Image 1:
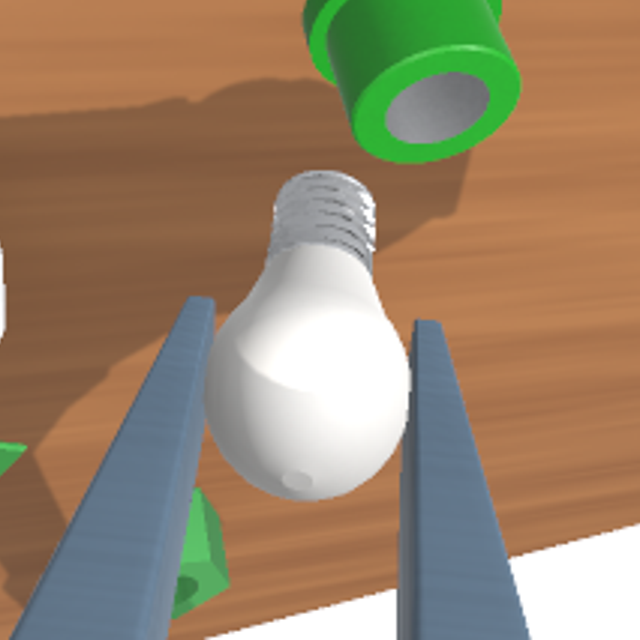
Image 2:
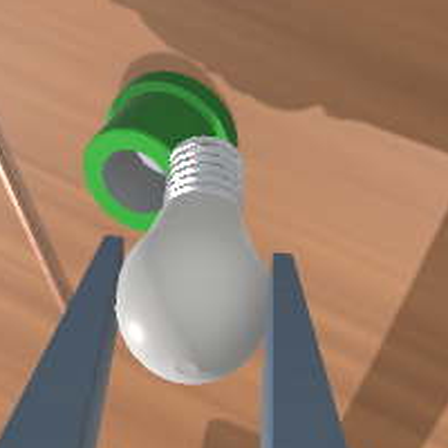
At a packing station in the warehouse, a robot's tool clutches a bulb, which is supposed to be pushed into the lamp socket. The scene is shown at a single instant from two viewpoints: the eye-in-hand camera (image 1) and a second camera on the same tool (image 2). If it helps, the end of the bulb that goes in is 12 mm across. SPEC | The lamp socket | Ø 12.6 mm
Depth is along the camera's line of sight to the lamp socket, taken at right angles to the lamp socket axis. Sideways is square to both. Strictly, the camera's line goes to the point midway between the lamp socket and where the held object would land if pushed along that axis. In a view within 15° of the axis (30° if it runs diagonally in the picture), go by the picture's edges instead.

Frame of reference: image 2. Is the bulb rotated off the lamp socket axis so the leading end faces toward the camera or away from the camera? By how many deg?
Toward, 1°

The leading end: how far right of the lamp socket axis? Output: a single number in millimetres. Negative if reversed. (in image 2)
7.4

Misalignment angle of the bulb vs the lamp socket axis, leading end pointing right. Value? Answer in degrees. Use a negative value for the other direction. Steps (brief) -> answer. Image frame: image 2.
Leading end at (207, 161)
30 mm back along its center line: (190, 330)
If it were straight, that would be at (121, 288)
The difference has a component of 81.5 px right
At about 7.92 px/mm, that's 81.5 / 7.92 = 10.3 mm
Its back end leans asin(10.3 / 30) = 20° that way, so its leading end points left
So: -20

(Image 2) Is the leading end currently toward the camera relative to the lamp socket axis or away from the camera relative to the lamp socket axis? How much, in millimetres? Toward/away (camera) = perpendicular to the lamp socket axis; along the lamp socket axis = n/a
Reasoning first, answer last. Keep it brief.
Image 2: leading end at (207, 161), lamp socket at (135, 182)
Image 1: leading end at (325, 204), lamp socket at (437, 109)
Let g be the gap along the axis, d the offset away from image 2's camera, and s the offset to the right in image 2
s ≈ 7.4 mm
In image 2 it looks -9.3 mm out along the axis: 0.69 g + 0.73 d - 0.02 s = -9.3
In image 1 it looks 5.7 mm out along the axis: 0.81 g - 0.41 d - 0.42 s = 5.7
Solving: g = 3.1 mm, d = -15.4 mm
So: Toward, 15.4 mm
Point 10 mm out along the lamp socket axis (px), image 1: (464, 178)
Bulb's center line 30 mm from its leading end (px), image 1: (302, 429)
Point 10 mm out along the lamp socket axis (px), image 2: (108, 217)
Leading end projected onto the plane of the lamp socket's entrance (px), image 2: (214, 151)
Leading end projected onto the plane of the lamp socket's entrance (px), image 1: (319, 183)

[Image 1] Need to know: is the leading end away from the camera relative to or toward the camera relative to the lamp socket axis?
Away

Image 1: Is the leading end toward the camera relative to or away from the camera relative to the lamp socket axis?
Away

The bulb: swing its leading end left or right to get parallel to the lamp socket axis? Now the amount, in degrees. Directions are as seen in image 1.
Left, 14°

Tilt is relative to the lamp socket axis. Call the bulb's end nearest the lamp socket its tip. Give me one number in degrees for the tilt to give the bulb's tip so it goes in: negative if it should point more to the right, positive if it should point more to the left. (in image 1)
+14°

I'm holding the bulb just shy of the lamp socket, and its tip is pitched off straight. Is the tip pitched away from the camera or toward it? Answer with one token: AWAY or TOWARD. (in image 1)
AWAY

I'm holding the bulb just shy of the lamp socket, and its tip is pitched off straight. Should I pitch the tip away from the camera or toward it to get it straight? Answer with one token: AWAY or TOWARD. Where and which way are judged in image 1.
TOWARD
